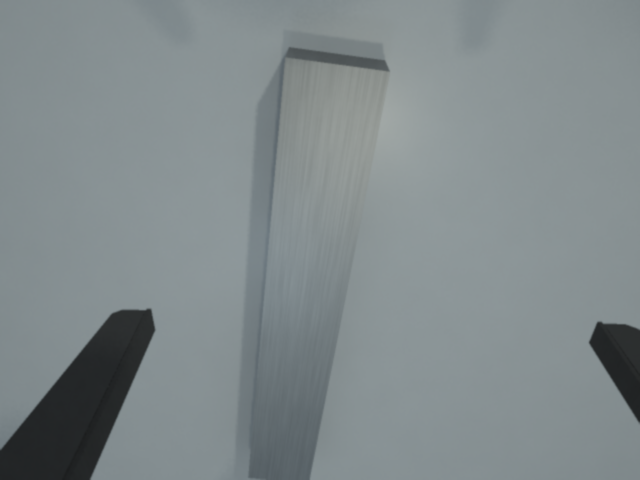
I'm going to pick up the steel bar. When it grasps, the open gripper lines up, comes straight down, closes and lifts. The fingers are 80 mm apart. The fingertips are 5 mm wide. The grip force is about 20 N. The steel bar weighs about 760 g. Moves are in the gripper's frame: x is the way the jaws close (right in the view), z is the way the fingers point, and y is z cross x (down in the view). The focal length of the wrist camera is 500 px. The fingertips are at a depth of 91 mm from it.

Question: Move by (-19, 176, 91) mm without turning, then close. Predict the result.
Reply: It swings in the fingers, since they grip too far from its center of mass.

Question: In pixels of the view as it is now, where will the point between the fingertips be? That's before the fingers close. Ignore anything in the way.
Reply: (296, 464)

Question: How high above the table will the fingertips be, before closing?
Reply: 6 mm
